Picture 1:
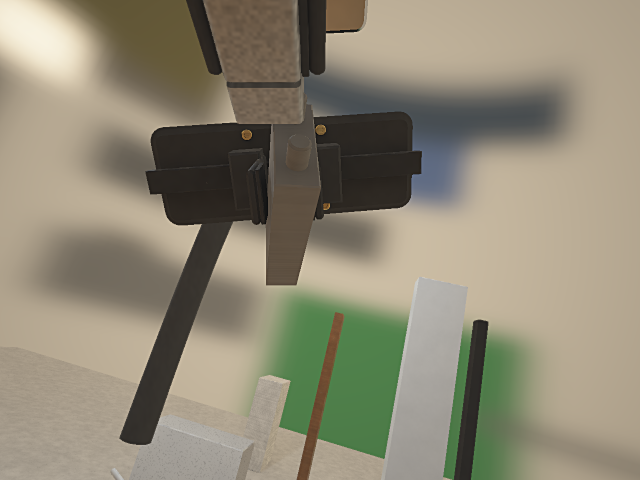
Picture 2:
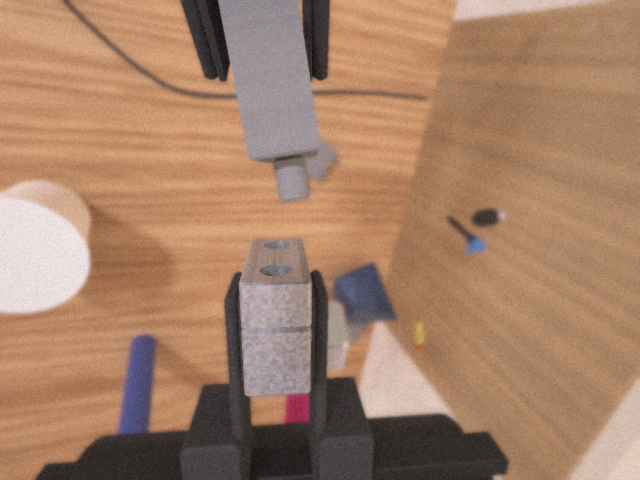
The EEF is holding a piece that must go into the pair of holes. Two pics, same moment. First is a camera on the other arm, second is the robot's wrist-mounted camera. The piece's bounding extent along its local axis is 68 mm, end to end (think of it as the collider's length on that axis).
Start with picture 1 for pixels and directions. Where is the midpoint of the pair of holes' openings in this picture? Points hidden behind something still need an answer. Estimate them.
(274, 73)
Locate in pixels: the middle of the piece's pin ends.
(298, 116)
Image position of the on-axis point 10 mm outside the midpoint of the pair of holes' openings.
(278, 108)
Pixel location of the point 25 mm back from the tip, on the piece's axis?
(289, 181)
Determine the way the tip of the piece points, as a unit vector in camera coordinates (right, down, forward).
[0.16, -0.53, -0.83]
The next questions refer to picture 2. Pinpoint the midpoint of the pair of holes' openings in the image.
(276, 256)
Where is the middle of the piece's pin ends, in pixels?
(297, 196)
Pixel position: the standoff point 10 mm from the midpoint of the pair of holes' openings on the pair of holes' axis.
(275, 212)
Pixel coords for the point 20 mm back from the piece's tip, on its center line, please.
(280, 99)
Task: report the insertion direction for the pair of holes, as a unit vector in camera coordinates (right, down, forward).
[-0.01, 0.96, 0.27]
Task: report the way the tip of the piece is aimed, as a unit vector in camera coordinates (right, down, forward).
[0.16, 0.97, 0.20]
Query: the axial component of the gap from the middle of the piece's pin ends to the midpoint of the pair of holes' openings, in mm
13.8
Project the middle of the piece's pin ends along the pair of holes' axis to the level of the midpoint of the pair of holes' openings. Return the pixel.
(297, 257)
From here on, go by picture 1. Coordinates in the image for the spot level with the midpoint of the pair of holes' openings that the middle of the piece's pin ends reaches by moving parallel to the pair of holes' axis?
(295, 69)
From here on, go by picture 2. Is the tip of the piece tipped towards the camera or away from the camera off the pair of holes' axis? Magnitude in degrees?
5° towards
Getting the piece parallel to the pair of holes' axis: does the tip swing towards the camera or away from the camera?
away
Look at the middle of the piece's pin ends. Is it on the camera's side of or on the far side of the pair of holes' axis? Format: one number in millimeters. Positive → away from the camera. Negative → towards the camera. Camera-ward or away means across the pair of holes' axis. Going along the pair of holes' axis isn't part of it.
-1.1
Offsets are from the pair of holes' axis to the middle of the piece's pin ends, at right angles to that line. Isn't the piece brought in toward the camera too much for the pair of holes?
Yes
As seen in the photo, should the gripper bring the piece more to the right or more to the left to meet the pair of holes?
It should bring it more to the left.
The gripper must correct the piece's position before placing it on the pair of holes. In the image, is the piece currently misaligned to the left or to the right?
To the right
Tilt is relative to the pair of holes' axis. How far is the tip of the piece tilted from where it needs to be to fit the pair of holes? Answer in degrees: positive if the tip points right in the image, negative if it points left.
+9°
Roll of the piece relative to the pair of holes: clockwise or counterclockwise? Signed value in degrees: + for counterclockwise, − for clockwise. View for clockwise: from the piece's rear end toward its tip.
-4
